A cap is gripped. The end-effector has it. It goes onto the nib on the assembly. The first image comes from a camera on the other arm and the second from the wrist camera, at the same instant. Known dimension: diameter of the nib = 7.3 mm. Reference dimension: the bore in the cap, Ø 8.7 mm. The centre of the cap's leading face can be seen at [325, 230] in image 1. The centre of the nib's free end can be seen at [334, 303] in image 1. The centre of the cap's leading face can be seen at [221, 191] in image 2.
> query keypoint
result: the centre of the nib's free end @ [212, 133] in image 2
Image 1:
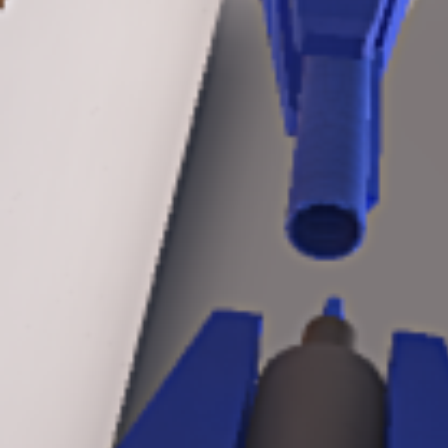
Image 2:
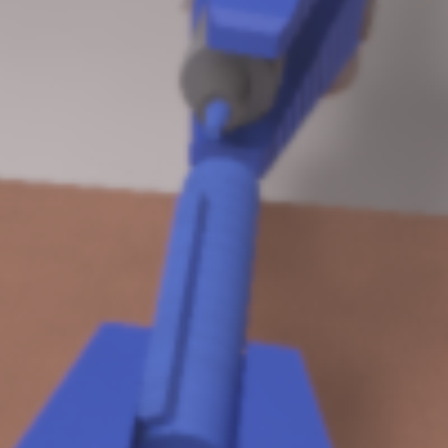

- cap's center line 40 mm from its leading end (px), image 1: [336, 78]
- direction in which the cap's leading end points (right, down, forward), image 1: [-0.08, 0.63, -0.77]
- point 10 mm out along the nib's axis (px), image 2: [202, 165]
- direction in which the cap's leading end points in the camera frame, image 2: [0.11, -0.56, 0.82]
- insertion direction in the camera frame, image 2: [0.17, -0.51, 0.84]
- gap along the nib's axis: 11.7 mm
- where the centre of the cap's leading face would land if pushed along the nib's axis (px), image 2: [232, 153]
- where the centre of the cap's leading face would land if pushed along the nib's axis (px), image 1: [317, 280]
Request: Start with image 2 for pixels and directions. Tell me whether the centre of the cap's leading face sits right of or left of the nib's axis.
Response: right
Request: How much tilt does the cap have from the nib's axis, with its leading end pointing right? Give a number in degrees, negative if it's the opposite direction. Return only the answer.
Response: -4
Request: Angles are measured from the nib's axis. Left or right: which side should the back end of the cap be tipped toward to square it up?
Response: Left
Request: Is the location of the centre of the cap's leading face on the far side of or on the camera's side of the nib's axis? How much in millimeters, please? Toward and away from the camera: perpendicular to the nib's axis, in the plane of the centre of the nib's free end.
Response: far side, 2.1 mm
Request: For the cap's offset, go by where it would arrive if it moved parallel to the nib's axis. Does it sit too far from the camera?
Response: Yes.
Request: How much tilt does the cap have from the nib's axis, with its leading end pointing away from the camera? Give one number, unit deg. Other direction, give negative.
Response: -2
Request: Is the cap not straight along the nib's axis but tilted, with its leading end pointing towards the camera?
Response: yes
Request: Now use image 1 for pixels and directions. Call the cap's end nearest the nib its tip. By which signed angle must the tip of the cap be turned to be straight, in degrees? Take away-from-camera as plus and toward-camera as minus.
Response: -3°
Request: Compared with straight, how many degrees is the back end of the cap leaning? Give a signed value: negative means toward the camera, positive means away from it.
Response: -3°
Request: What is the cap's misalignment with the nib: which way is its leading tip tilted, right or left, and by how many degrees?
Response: Right, 3 degrees
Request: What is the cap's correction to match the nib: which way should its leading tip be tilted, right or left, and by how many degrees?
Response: Left, 3 degrees
